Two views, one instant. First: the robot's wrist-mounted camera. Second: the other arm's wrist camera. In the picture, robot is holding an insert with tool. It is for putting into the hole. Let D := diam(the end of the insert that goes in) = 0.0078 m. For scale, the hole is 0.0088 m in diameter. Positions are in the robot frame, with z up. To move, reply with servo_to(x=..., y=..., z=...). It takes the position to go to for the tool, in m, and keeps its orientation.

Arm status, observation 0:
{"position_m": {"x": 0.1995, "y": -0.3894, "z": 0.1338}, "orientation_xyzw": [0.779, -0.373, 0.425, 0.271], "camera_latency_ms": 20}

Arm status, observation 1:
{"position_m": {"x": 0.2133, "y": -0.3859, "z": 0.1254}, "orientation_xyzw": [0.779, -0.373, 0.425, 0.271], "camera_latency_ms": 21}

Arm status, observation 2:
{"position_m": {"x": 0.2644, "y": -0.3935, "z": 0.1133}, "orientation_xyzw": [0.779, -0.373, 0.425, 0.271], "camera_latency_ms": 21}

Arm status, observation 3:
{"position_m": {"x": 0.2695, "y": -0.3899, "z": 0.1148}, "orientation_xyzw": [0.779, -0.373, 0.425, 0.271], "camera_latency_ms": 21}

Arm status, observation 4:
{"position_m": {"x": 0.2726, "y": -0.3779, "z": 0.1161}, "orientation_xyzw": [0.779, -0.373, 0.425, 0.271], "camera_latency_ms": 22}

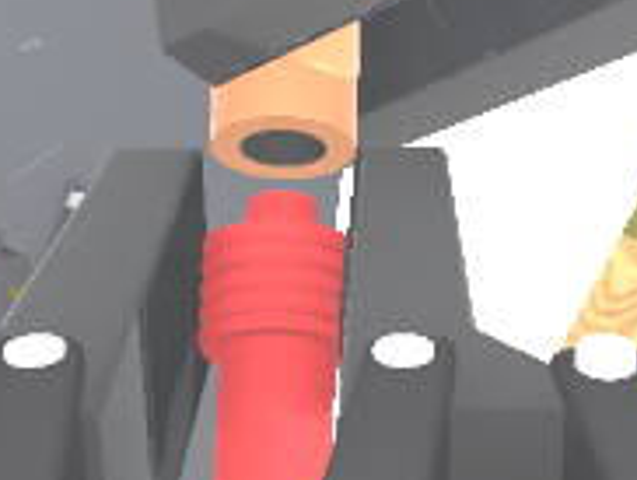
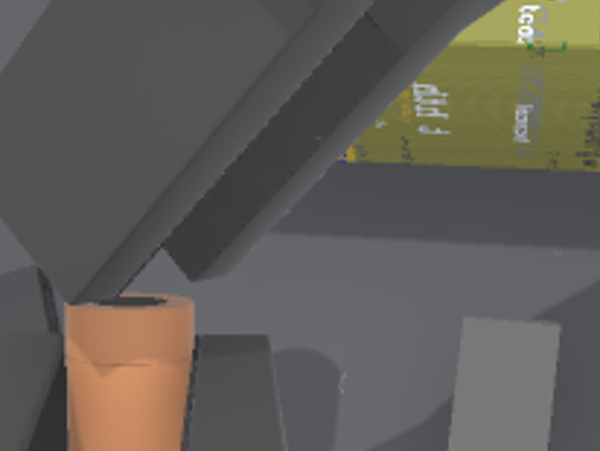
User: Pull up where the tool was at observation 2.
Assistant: {"x": 0.2644, "y": -0.3935, "z": 0.1133}
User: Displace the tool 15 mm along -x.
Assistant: servo_to(x=0.2576, y=-0.3779, z=0.1161)
